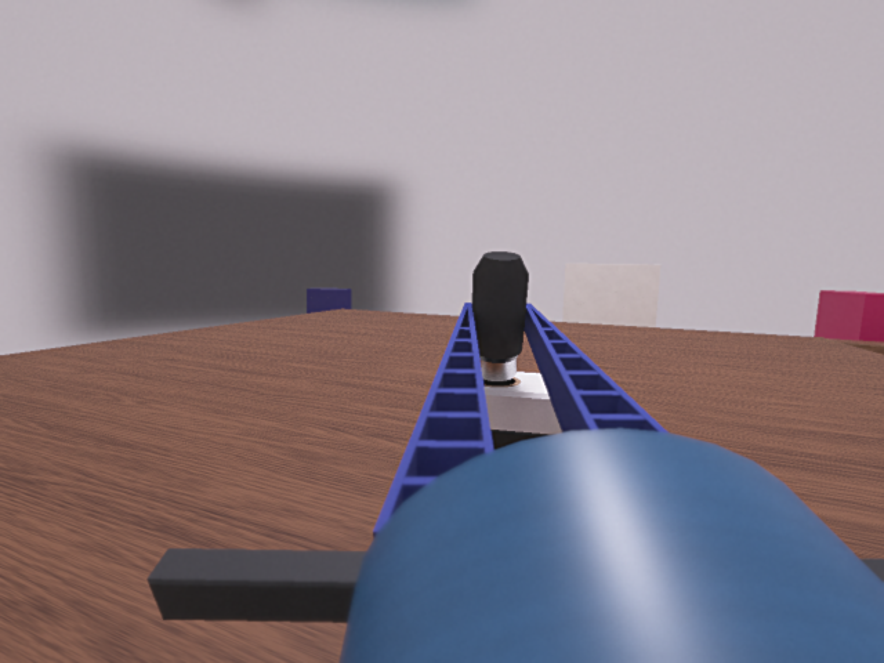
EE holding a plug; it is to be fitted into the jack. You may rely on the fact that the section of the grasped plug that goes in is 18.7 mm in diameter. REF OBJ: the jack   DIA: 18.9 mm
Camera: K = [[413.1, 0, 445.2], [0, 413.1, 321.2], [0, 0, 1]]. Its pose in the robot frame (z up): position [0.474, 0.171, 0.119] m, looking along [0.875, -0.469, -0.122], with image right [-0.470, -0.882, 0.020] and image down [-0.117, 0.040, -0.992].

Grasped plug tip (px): [494, 375]
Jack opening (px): [494, 380]
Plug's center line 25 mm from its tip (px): [497, 323]
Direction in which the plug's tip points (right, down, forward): [-0.01, 0.92, 0.39]
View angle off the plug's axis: 60 deg
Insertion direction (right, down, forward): [-0.02, 0.99, 0.12]
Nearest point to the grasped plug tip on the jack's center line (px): [494, 375]
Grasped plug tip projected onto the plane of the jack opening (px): [494, 380]
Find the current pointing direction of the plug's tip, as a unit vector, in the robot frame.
[0.24, -0.14, -0.96]
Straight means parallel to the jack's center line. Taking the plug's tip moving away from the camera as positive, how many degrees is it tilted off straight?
16°
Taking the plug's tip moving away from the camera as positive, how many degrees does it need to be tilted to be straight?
-16°
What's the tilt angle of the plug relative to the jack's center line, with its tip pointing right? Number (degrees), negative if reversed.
-1
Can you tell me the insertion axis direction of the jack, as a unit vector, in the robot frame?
[0.00, 0.00, -1.00]
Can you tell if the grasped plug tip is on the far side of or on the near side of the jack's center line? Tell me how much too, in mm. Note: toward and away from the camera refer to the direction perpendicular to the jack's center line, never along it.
Can't tell exactly from this view: probably between 6 mm to the near side and 4 mm to the far side. I'd look again from closer, or from another side.
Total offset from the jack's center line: 0 mm
